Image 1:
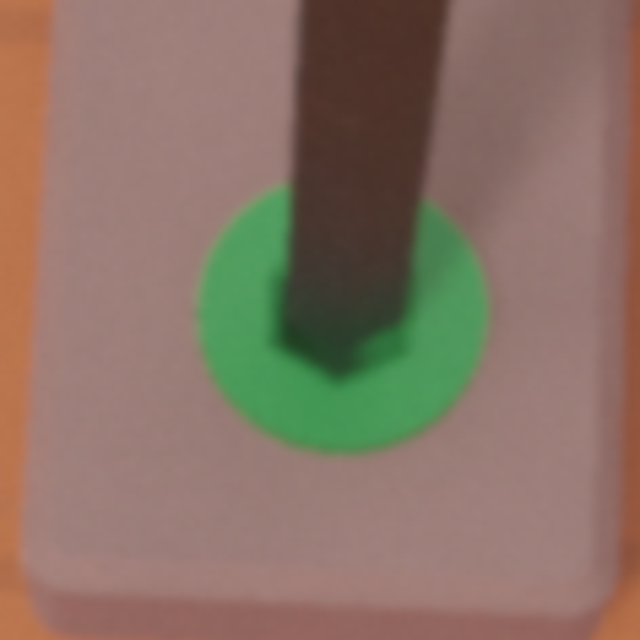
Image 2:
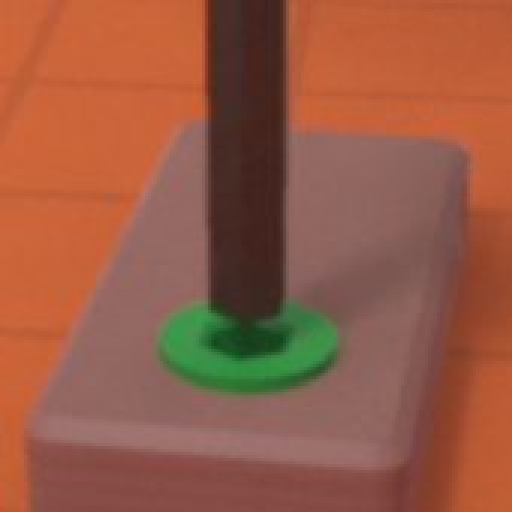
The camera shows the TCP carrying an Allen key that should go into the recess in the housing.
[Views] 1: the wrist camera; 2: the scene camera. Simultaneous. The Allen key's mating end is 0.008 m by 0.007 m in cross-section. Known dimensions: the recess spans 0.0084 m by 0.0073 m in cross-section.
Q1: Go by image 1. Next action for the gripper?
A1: Twist the Allen key 2.5° clockwise, as seen from its top. Then guide it straight in.

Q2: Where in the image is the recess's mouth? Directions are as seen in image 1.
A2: [342, 309]

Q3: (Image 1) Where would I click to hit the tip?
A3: [344, 290]

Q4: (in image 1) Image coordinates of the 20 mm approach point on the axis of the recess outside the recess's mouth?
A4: [356, 178]

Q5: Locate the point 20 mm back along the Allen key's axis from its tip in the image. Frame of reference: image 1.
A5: [357, 163]

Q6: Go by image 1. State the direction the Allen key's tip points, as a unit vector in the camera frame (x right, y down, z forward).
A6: [-0.01, 0.23, 0.97]

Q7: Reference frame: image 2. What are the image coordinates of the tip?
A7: [247, 307]

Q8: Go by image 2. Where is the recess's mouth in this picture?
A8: [247, 336]

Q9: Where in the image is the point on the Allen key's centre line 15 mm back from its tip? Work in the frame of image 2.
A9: [246, 163]

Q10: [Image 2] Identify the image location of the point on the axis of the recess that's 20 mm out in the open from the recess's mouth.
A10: [248, 142]

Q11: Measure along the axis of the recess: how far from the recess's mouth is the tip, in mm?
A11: 3 mm

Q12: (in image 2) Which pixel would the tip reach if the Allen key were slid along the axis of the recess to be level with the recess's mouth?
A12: [247, 336]

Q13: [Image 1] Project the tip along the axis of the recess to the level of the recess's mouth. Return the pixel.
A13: [342, 309]
